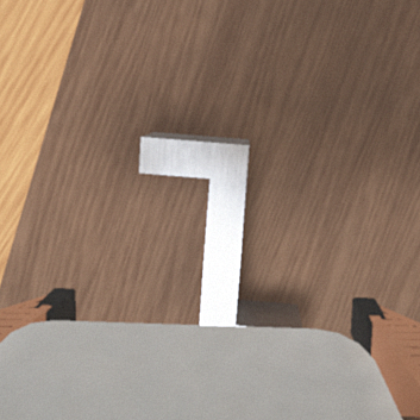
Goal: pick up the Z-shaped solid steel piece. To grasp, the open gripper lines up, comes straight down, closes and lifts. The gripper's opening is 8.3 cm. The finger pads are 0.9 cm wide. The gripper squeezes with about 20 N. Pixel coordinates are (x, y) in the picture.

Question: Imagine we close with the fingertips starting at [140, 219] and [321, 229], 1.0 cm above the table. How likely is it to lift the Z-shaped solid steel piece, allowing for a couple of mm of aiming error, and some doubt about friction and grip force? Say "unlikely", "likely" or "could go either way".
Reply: likely
